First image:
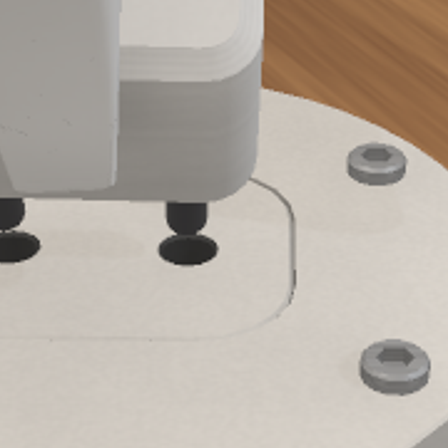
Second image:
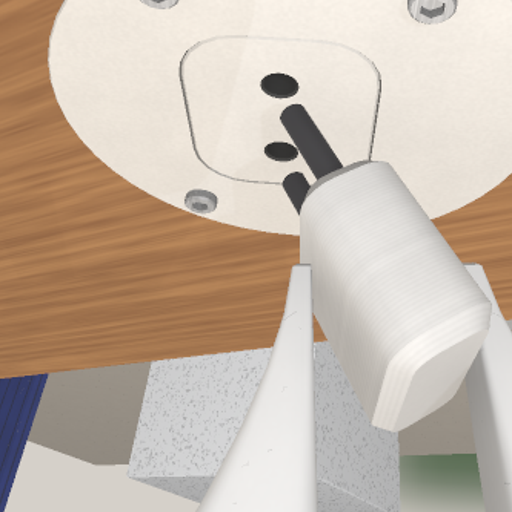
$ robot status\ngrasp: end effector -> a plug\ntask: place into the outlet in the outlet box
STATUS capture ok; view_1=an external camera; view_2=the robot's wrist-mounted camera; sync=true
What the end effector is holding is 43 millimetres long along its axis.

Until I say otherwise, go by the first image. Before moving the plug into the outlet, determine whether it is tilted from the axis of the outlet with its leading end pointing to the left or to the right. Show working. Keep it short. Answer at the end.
Leading end at [95, 216]
10 mm back along its center line: [91, 171]
If it were straight, that would be at [93, 133]
The difference has a component of 3.0 px to the left
At about 9.9 px/mm, that's 3.0 / 9.9 = 0.3 mm
Its back end leans asin(0.3 / 10) = 2° that way, so its leading end points to the right
=> right
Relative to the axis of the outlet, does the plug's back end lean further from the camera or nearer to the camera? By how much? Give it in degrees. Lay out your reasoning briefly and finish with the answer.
If it were straight, the plug would be seen about 58° from end-on
It's seen about 27° from end-on
Its back end leans 58 - 27 = 31° nearer to the camera, so its leading end points further from the camera
=> 31 deg nearer
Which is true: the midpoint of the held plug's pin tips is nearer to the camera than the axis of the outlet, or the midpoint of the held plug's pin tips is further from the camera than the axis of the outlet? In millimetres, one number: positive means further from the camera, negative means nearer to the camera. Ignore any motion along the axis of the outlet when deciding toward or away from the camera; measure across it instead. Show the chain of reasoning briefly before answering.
The first image: leading end at [95, 216], outlet at [99, 248]
The second image: leading end at [291, 146], outlet at [280, 120]
Let g be the gap along the axis, d the offset away from the first image's camera, and s the offset to the right in the first image
s ≈ -0.3 mm
In the first image it looks 3.3 mm out along the axis: 0.84 g + 0.54 d = 3.3
In the second image it looks 2.4 mm across the axis (right is positive): -0.98 d - 0.18 s = 2.4
Solving: g = 5.5 mm, d = -2.4 mm
=> -2.4
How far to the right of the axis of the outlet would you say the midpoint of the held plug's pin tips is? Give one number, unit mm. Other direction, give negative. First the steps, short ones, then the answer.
Leading end at [95, 216], outlet at [99, 248]
Gap along the axis ≈ 5.4 mm
Pushed straight in, it lands at [97, 260]
Its miss has a component of 2.4 px to the left
Scale that way ≈ 9.45 px/mm
Offset = 2.4 / 9.45 = 0.3 mm
=> -0.3
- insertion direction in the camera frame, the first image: [-0.02, 0.90, 0.43]
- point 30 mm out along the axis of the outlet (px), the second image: [260, 283]
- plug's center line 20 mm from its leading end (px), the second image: [349, 242]
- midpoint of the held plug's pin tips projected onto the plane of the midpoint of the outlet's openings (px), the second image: [293, 121]
